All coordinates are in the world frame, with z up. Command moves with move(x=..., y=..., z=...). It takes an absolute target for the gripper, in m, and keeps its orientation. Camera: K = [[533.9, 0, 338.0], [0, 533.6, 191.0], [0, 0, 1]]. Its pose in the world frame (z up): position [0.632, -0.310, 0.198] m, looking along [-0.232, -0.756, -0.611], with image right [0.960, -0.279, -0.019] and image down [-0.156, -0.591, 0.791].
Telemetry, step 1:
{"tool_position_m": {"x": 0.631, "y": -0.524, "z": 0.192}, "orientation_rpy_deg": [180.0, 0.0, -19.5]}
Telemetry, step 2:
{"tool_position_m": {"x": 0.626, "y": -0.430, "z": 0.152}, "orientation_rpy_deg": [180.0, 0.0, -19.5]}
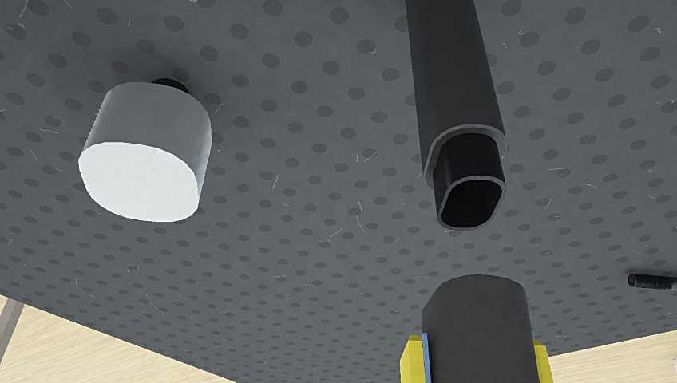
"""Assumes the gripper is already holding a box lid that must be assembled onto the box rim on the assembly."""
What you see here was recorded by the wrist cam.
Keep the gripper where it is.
move(x=0.626, y=-0.430, z=0.152)
